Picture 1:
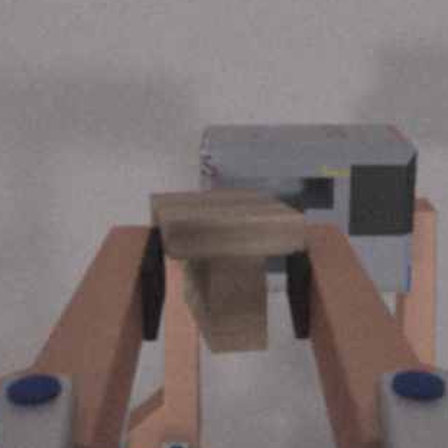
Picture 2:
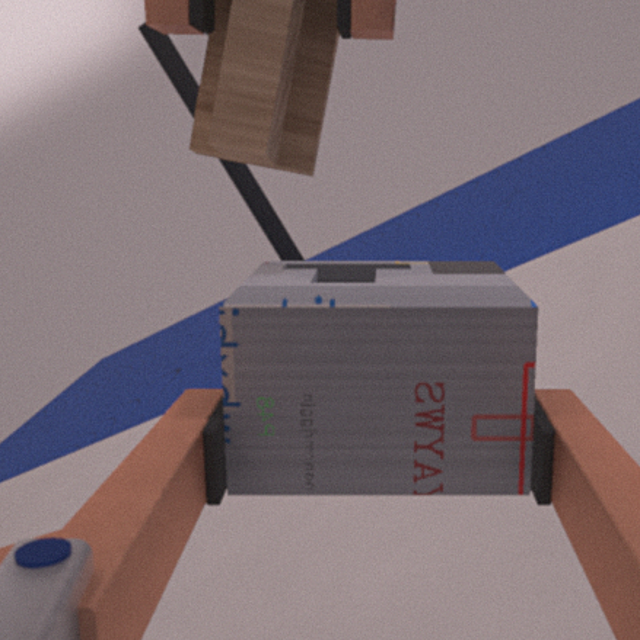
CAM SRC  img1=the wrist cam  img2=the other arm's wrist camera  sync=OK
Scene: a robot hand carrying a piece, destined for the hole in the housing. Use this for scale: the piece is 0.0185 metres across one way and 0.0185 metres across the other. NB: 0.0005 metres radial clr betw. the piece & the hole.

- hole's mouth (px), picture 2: (345, 272)
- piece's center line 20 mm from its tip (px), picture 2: (271, 18)
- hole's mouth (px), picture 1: (282, 226)
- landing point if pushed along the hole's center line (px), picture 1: (208, 216)
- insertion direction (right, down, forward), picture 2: [0.00, 0.97, 0.23]
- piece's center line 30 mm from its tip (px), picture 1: (234, 280)

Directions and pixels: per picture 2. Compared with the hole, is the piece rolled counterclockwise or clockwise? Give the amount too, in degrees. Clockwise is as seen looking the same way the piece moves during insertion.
0°

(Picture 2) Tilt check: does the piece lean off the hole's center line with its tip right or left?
left

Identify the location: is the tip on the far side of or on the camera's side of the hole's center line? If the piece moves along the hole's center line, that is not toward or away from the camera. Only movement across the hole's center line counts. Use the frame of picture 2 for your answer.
far side
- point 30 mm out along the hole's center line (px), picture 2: (343, 59)
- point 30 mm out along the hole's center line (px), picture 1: (290, 282)
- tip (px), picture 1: (204, 244)
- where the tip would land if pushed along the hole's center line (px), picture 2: (250, 270)
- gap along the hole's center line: 16.6 mm
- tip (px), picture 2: (246, 157)

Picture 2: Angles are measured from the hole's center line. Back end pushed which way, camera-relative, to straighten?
Toward the camera.

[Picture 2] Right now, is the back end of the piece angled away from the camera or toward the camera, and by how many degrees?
Away from the camera, 7 degrees
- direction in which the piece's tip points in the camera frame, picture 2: [-0.19, 0.98, 0.08]

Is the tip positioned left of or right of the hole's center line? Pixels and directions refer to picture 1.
left

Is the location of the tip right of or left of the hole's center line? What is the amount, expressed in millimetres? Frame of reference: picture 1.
left, 14.3 mm

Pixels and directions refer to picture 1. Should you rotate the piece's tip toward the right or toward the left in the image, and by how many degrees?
Toward the right, 11°

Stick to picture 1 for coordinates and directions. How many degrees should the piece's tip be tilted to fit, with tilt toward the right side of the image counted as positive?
11°
